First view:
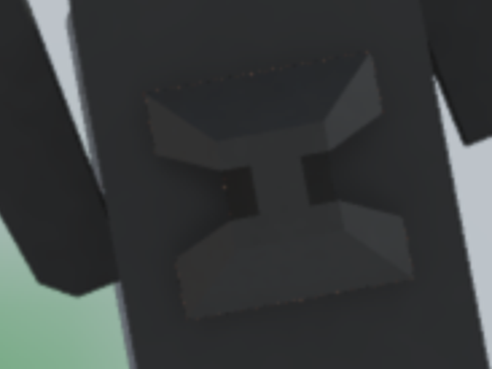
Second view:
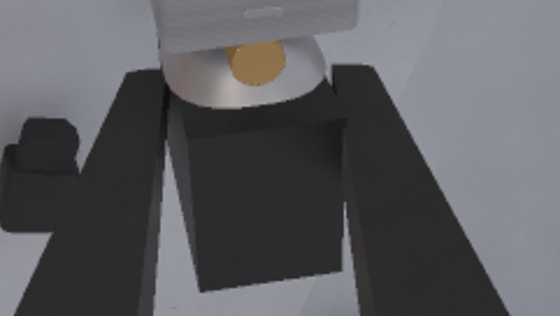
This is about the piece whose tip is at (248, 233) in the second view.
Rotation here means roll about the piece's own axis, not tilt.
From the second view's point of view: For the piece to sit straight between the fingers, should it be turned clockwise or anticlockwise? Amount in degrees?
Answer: 11° clockwise
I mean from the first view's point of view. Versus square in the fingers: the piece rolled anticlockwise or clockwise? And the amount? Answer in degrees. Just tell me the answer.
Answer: 11° clockwise
